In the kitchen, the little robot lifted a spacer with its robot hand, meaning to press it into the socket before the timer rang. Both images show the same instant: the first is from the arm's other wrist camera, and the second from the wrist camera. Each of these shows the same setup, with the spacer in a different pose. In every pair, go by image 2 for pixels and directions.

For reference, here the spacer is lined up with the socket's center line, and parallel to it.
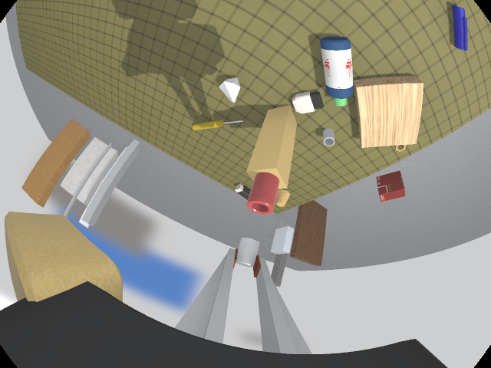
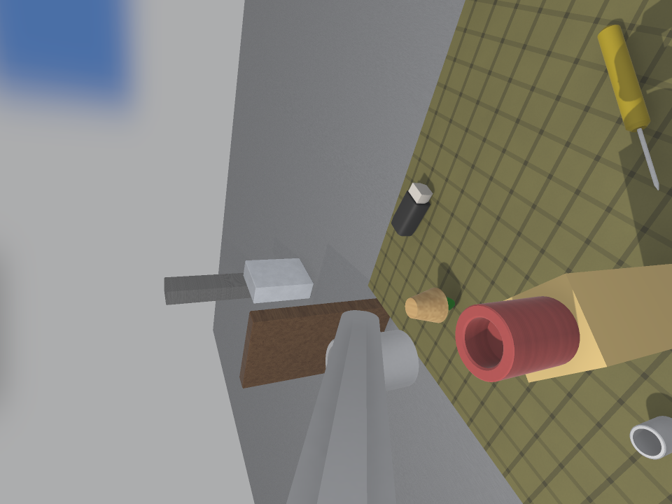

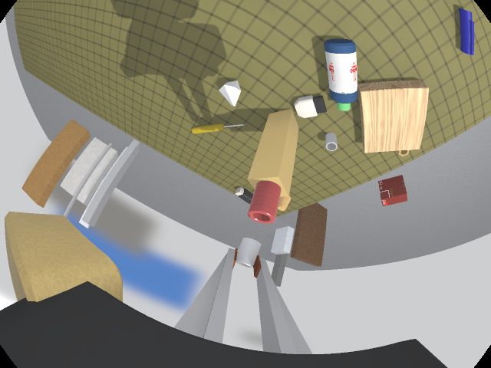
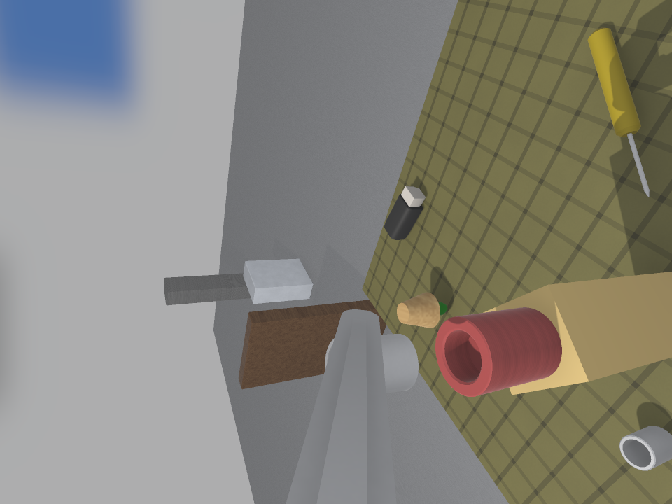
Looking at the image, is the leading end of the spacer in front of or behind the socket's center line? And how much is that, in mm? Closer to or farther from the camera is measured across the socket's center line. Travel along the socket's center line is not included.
1.0 mm in front
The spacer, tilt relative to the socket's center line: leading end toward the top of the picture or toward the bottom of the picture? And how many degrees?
4 deg down

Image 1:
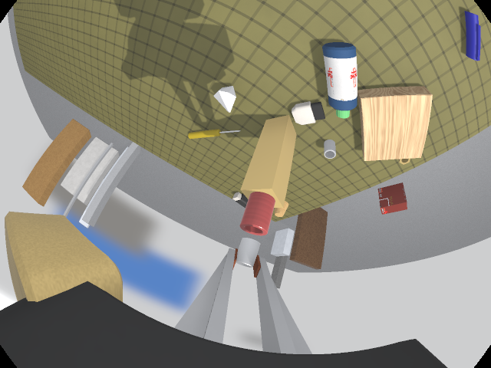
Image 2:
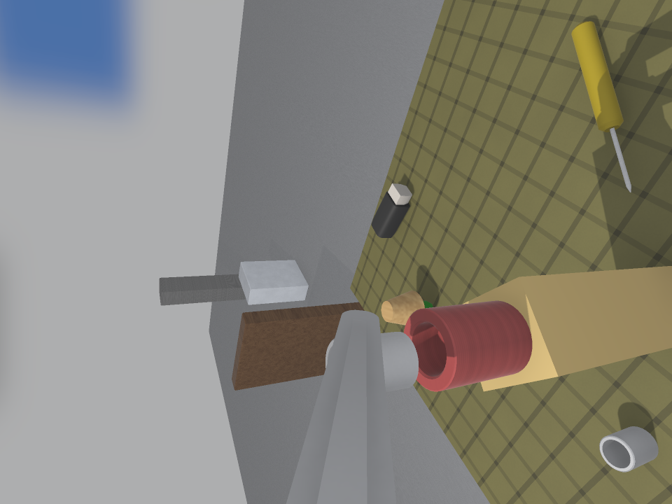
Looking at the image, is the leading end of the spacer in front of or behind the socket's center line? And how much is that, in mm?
1.2 mm in front
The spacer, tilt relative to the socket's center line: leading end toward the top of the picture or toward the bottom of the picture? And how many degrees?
1 deg down

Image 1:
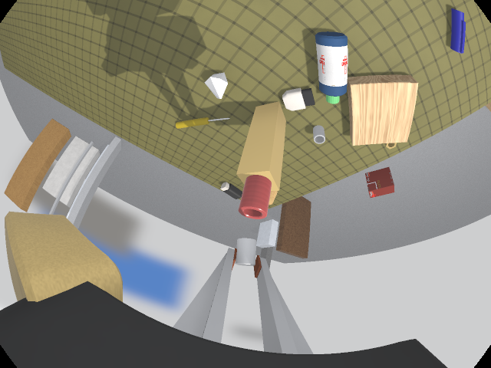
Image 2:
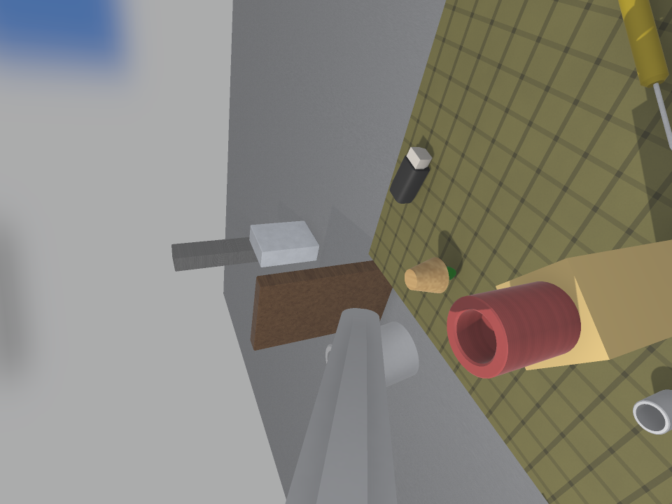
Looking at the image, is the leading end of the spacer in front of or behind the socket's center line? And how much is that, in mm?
3.7 mm behind
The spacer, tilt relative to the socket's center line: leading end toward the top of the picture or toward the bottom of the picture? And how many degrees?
6 deg up
